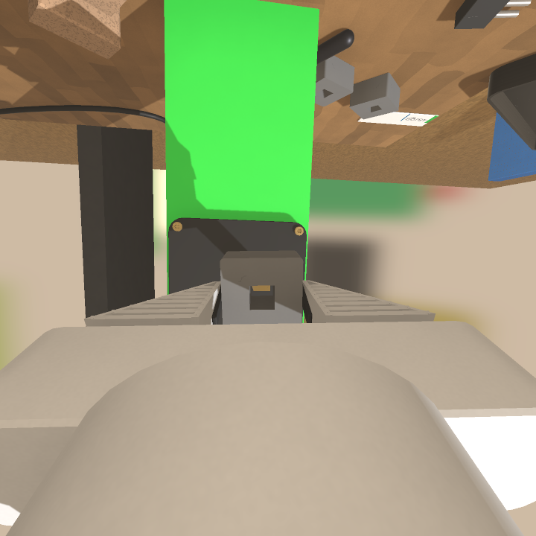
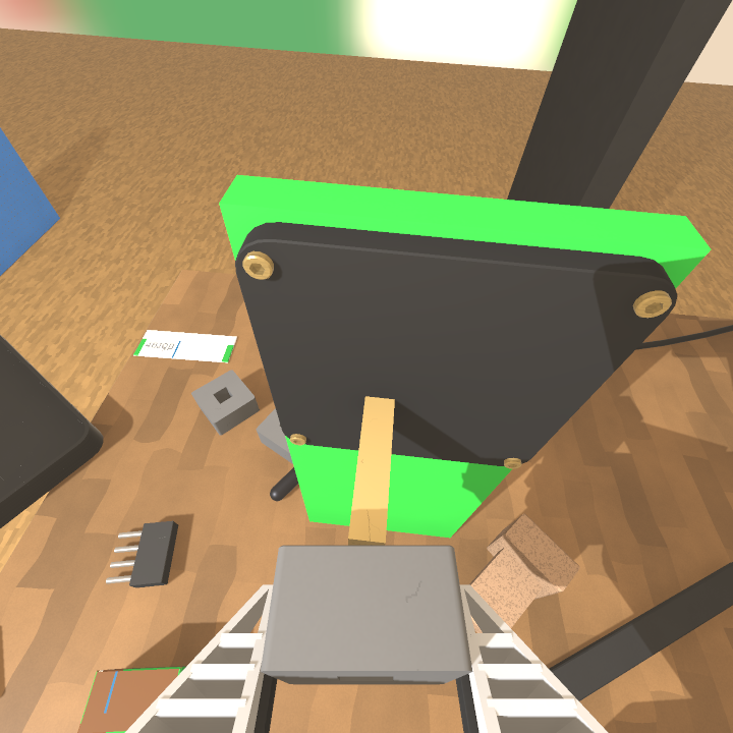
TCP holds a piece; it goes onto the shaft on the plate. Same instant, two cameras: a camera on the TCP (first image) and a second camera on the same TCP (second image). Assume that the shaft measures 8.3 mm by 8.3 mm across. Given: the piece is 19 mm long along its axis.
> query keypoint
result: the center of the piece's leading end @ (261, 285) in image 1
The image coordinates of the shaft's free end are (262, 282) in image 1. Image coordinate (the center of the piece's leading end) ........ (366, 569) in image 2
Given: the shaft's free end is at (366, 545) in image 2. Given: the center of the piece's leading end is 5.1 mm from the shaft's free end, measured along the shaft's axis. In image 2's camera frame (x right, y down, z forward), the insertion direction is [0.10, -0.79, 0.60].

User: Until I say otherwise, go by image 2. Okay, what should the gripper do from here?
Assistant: Tilt the piece's tail end 5.6 deg left and 5.6 deg farther from the camera, pivoting on its leading end. Roll it 2.7 deg clockwise, as seen from its tail end. Then slide it straight on.
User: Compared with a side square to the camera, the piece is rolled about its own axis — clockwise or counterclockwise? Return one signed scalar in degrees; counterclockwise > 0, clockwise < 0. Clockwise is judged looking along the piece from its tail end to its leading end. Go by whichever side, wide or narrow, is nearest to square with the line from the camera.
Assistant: 0.0
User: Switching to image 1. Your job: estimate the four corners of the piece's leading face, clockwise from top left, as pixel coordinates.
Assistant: (225, 251), (297, 250), (296, 317), (228, 318)
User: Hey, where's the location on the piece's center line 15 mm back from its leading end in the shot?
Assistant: (262, 295)
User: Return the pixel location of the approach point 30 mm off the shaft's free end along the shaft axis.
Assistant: (269, 296)
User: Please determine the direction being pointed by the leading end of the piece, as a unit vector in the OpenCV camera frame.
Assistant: [-0.02, -0.22, 0.98]
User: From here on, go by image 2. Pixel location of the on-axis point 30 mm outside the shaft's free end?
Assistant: (349, 723)
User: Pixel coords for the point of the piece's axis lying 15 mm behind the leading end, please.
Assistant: (366, 654)
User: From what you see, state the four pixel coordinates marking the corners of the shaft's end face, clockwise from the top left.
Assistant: (348, 538), (385, 543), (382, 551), (348, 547)
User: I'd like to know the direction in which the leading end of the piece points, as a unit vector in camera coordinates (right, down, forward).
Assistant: [0.00, -0.73, 0.68]
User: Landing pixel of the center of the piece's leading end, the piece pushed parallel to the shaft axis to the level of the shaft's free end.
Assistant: (368, 545)
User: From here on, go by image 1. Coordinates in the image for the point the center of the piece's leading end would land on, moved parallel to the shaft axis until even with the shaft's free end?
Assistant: (260, 283)
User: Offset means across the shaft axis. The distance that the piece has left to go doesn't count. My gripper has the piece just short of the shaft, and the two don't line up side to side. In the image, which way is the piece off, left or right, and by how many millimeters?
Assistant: Left, 0.6 mm
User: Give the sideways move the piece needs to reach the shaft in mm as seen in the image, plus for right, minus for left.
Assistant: +0.6 mm
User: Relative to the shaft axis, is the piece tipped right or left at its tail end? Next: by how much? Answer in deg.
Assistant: Left, 5.6 deg
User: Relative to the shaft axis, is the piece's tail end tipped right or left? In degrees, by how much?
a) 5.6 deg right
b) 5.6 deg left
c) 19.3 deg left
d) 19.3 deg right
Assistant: b
